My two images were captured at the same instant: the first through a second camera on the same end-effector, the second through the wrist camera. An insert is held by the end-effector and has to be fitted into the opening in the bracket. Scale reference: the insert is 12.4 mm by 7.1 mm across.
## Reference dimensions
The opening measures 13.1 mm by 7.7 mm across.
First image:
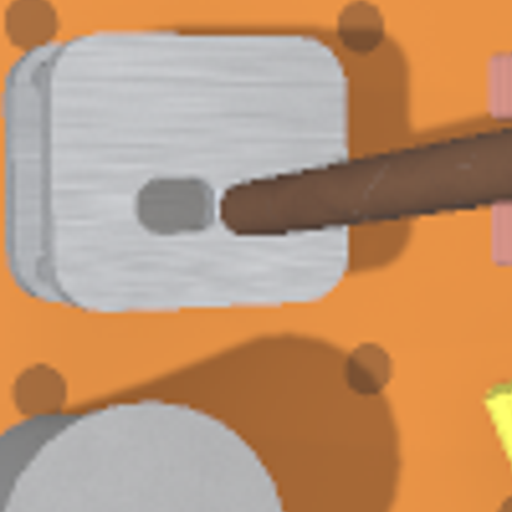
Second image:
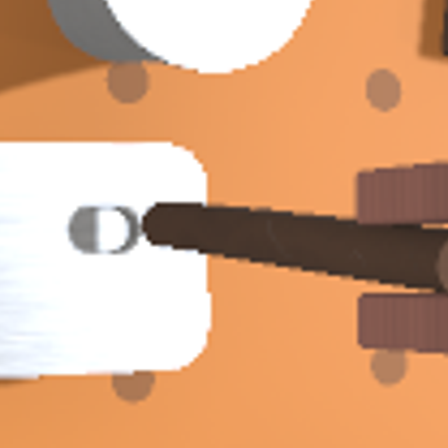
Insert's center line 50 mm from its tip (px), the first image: (440, 178)
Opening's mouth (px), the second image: (105, 229)
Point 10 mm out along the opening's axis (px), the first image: (204, 206)
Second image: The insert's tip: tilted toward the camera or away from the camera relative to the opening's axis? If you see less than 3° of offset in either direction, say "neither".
neither
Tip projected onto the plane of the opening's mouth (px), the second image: (106, 229)
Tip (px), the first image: (262, 208)
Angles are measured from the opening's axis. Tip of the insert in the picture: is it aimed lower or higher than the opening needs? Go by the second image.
higher
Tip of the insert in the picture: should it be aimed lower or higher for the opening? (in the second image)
lower
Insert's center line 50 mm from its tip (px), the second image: (332, 244)
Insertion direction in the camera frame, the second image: [-0.50, 0.02, 0.86]
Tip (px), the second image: (176, 224)
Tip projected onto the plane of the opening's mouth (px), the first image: (178, 205)
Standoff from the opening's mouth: 31.3 mm
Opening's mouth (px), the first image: (180, 205)
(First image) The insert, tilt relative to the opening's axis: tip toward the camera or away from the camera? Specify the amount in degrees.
Away, 1°
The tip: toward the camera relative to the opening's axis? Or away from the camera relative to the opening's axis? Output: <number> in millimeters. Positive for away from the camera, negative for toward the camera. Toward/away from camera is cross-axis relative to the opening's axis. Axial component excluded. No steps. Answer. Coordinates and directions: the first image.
-0.2
